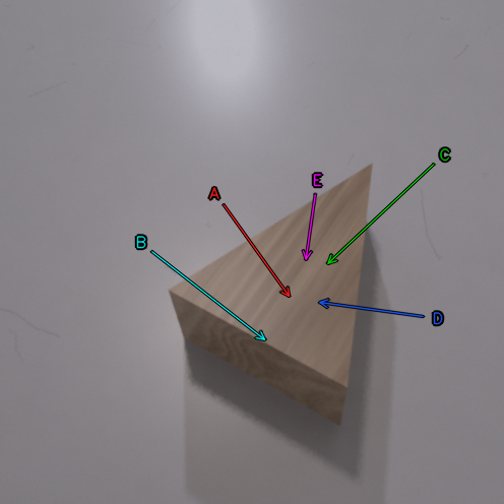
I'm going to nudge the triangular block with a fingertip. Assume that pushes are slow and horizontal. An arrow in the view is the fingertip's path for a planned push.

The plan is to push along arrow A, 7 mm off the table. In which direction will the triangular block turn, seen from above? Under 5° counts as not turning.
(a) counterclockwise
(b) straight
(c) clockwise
b
